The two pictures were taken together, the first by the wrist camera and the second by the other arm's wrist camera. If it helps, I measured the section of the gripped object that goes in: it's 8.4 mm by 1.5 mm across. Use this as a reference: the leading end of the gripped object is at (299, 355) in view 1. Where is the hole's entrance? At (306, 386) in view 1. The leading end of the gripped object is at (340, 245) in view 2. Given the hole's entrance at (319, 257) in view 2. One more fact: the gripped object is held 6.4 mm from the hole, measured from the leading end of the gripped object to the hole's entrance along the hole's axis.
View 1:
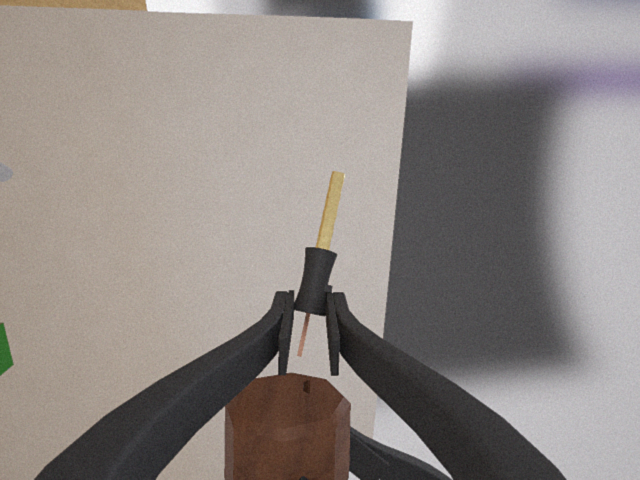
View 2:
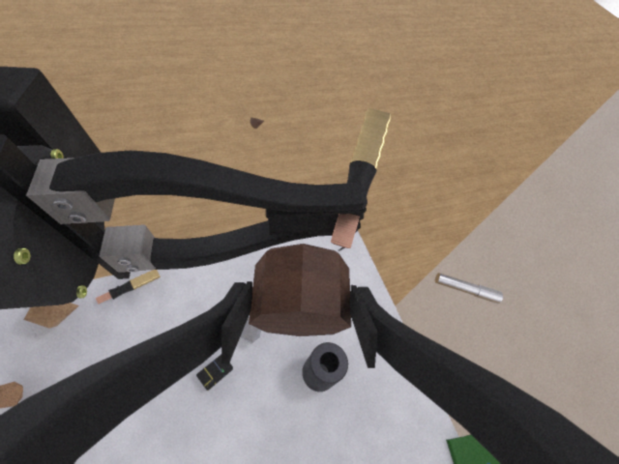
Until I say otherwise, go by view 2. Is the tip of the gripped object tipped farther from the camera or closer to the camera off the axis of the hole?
farther

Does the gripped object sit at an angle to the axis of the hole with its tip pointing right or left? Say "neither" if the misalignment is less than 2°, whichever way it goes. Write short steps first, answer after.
Tip at (340, 245)
50 mm back along its center line: (371, 140)
If it were straight, that would be at (338, 149)
The difference has a component of 31.5 px right
At about 2.22 px/mm, that's 31.5 / 2.22 = 14.2 mm
Its tail end leans asin(14.2 / 50) = 16° that way, so its tip points left
So: left

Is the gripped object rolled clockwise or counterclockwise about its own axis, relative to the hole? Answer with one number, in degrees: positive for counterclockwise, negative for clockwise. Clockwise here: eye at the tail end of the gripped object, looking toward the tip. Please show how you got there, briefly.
Across its tip, its midline runs from (330, 242) to (350, 248)
Matched to the hole, that would run from (330, 242) to (350, 248)
So it's rolled about 0°
So: 0

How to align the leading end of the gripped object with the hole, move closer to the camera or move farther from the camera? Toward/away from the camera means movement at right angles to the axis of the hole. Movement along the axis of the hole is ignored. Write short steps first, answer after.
View 2: tip at (340, 245), hole at (319, 257)
View 1: tip at (299, 355), hole at (306, 386)
Let g be the gap along the axis, d the offset away from view 2's camera, and s the offset to the right in view 2
s ≈ 8.2 mm
In view 2 it looks 4.5 mm out along the axis: 0.91 g - 0.42 d + 0.01 s = 4.5
In view 1 it looks -2.7 mm across the axis (right is positive): -1.0 d + 0.09 s = -2.7
Solving: g = 6.4 mm, d = 3.4 mm
So: closer
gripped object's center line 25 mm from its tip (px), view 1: (315, 281)
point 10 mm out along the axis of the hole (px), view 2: (319, 233)
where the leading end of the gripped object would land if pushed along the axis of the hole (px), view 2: (340, 260)
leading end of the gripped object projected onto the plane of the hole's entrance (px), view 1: (298, 374)

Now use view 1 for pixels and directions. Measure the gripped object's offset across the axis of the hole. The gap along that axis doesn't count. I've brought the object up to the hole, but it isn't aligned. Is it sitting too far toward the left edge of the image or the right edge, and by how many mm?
The left edge, 2.6 mm
